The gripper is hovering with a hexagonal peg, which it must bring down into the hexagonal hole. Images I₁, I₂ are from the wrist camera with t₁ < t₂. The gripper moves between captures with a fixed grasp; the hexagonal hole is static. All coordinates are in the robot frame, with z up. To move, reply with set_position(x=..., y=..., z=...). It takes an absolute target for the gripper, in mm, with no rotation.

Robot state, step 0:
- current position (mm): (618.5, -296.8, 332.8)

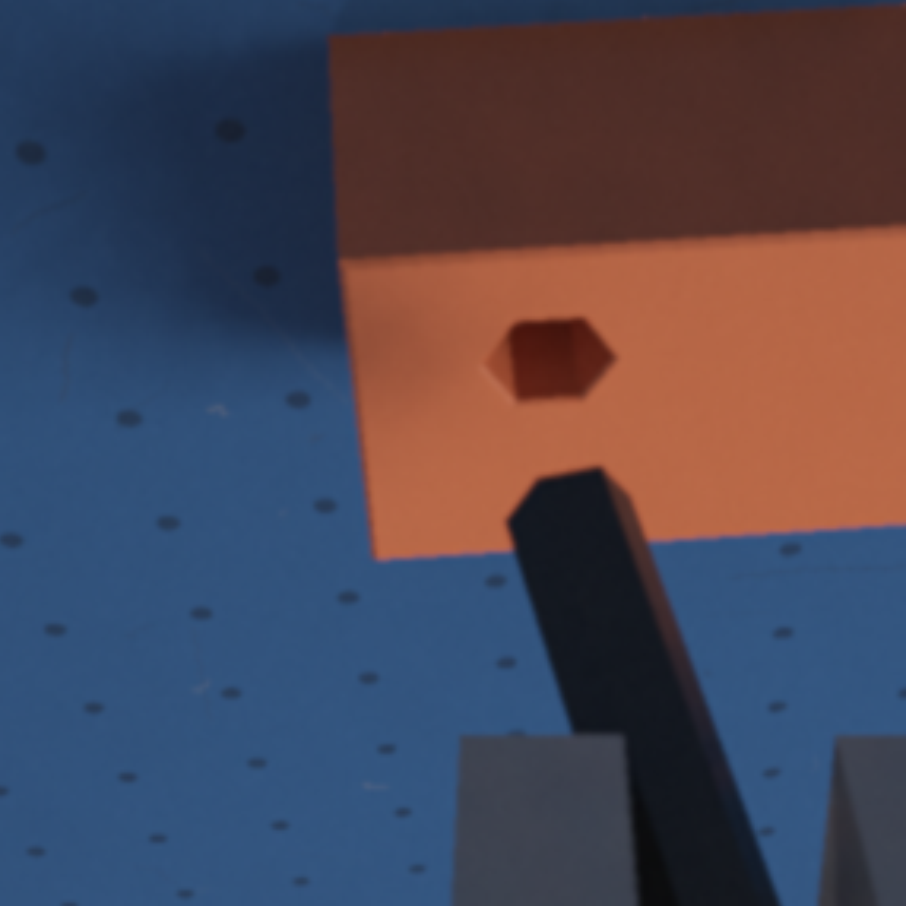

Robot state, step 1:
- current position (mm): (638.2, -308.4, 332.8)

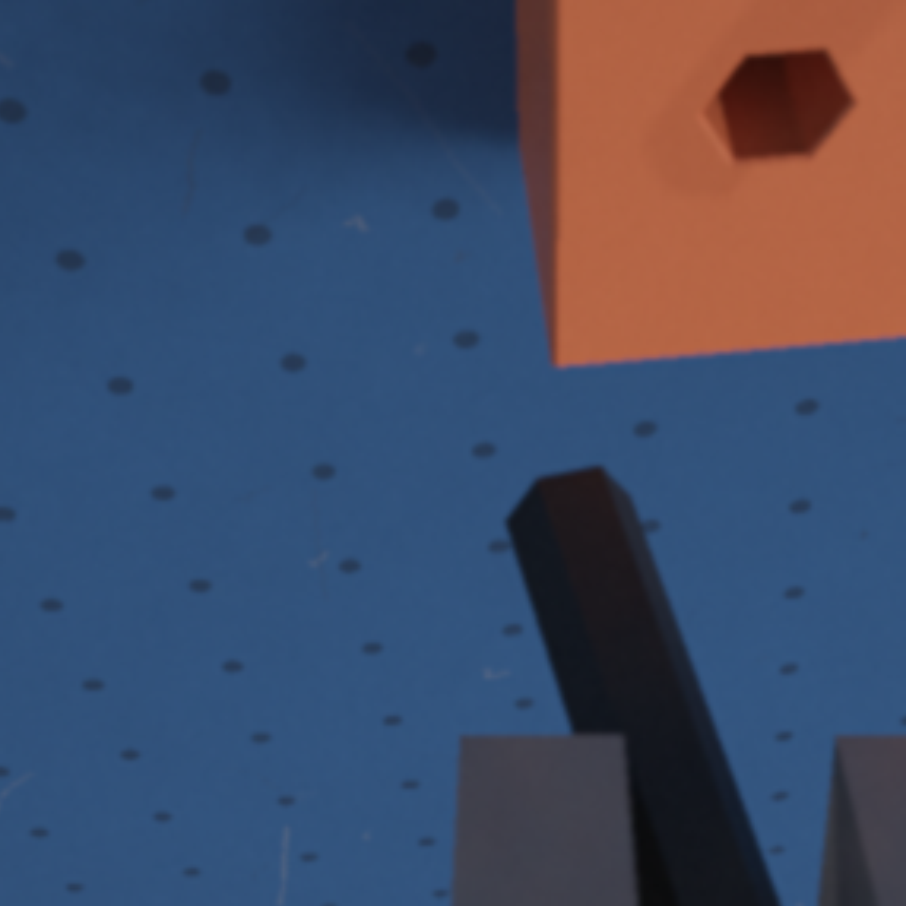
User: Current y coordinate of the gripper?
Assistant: -308.4 mm

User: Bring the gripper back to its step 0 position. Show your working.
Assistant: Now at (638.2, -308.4, 332.8)
Move by (-19.7, 11.6, 0.0)
x: 638.2 - 19.7 = 618.5
y: -308.4 + 11.6 = -296.8
z: 332.8 + 0.0 = 332.8
So: set_position(x=618.5, y=-296.8, z=332.8)
